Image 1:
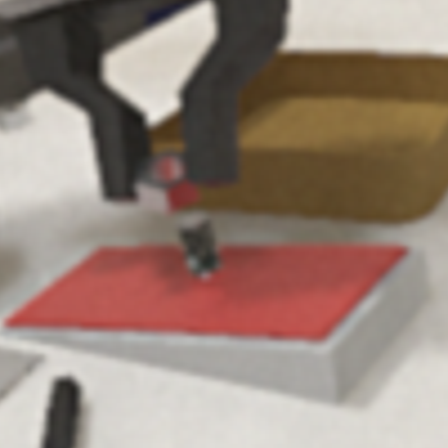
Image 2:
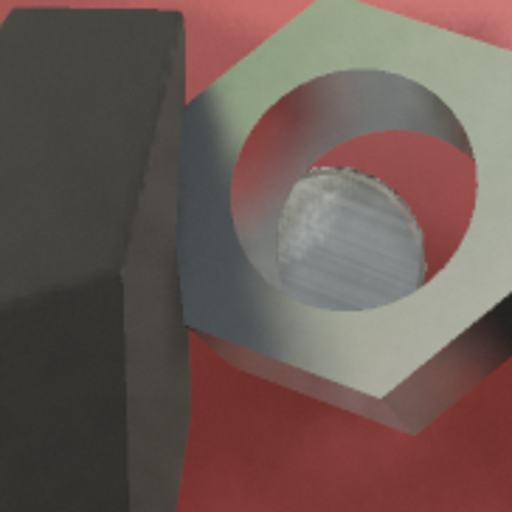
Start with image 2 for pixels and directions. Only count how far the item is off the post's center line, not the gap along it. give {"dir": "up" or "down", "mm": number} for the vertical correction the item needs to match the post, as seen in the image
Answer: {"dir": "down", "mm": 1}
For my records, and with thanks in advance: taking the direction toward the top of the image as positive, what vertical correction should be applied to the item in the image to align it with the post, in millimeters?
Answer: -1 mm
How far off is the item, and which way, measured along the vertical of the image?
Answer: 1 mm toward the top
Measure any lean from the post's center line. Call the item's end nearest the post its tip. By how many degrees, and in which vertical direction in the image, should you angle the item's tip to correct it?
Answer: 17° up
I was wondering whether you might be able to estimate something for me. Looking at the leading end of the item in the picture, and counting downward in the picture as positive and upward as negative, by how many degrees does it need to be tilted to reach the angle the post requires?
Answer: -17°
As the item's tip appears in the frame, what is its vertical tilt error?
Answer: Tip tilted down
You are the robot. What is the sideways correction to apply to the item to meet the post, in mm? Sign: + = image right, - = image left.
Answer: -3 mm
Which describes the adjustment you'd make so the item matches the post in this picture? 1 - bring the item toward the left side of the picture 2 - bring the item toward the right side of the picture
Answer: 1
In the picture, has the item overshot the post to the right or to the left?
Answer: It has overshot to the right.
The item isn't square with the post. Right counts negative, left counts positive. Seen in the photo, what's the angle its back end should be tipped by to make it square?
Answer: -11°
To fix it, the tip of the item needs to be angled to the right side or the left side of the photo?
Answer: It needs to be angled to the left side.
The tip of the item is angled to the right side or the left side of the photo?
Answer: It is angled to the right side.
